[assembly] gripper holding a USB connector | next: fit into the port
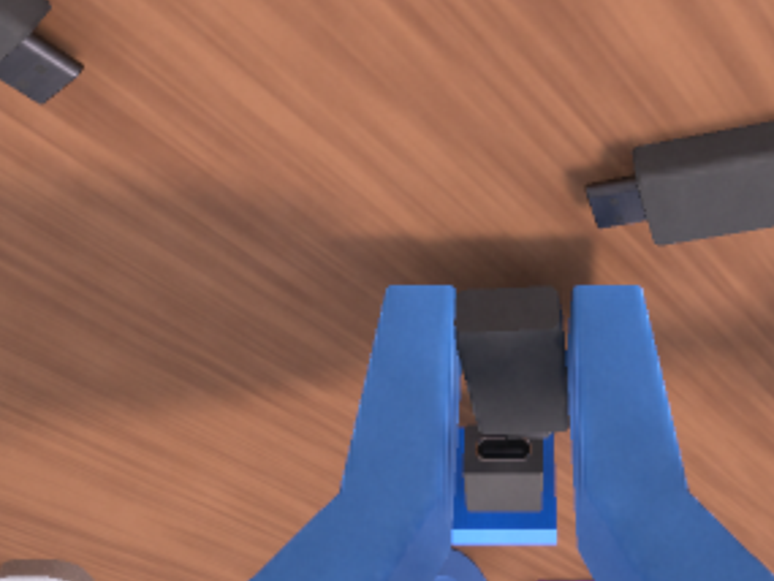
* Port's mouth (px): [503, 448]
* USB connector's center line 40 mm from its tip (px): [506, 309]
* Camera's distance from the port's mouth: 14.9 cm
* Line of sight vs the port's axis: 23 degrees
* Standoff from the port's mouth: 4 mm
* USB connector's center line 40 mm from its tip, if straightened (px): [529, 294]
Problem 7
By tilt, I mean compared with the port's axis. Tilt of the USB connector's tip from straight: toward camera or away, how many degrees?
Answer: Away, 3°
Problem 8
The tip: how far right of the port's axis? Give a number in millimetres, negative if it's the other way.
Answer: +4
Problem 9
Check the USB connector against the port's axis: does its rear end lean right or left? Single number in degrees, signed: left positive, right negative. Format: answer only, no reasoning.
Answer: +4
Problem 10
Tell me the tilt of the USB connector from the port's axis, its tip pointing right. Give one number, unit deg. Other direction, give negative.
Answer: +4
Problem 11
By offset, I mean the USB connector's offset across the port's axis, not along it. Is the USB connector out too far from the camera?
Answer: Yes
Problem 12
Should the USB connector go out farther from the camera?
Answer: No
